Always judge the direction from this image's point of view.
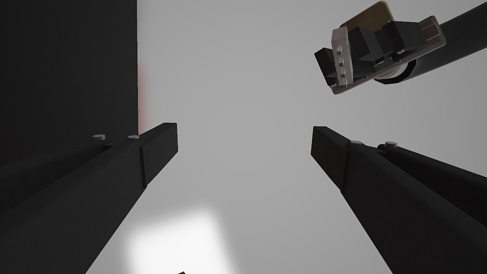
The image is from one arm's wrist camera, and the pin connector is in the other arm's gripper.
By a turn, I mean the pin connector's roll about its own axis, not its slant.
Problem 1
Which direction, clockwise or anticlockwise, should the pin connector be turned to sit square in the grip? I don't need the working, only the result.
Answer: Anticlockwise
